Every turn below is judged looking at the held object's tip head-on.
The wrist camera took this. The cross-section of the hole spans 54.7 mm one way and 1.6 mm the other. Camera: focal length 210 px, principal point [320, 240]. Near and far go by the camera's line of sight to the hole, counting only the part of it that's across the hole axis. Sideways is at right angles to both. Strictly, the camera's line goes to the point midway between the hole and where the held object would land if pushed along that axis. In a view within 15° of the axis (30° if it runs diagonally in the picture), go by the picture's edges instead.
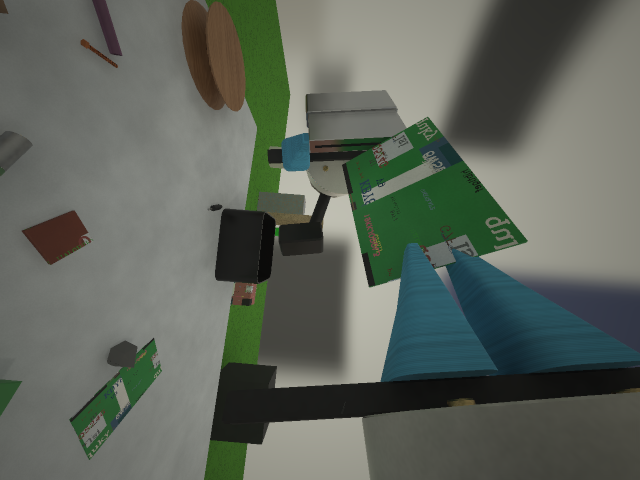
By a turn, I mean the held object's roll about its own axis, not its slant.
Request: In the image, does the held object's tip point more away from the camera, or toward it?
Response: away
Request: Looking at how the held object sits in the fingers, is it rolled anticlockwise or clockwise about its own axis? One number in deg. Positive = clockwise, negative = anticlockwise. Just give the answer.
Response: 30.6
